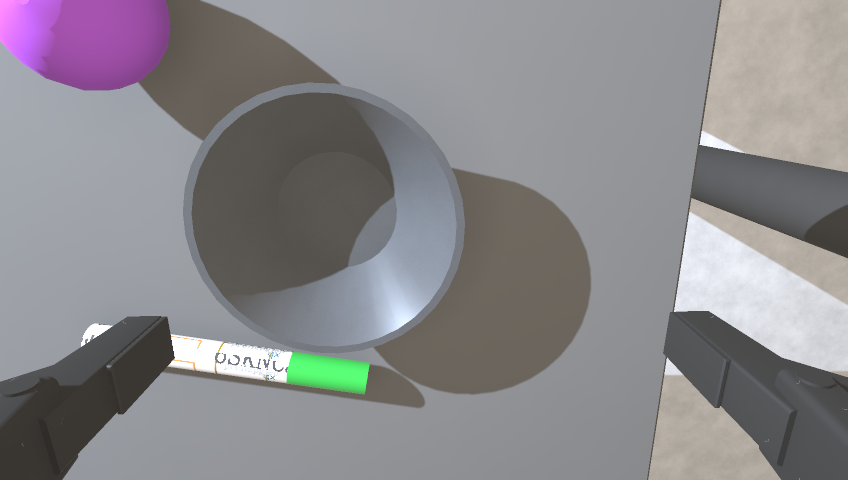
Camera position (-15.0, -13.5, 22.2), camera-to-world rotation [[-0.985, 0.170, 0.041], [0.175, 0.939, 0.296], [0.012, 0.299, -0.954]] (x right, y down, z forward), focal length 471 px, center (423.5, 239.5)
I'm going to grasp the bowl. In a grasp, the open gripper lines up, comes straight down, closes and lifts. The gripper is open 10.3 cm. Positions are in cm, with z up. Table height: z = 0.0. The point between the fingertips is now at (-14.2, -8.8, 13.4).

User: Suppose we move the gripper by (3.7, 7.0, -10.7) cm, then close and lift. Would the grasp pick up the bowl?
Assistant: No.

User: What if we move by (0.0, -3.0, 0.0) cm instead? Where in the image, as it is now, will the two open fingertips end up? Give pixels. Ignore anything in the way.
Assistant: (118, 197) and (662, 194)

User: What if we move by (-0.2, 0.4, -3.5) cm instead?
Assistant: (246, 285) and (612, 282)

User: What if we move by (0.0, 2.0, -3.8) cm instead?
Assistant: (257, 331) and (603, 328)

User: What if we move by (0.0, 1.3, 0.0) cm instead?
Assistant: (192, 391) and (667, 386)

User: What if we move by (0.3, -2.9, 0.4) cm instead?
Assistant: (92, 208) and (656, 204)

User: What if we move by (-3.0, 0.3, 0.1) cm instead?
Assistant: (315, 329) and (816, 324)
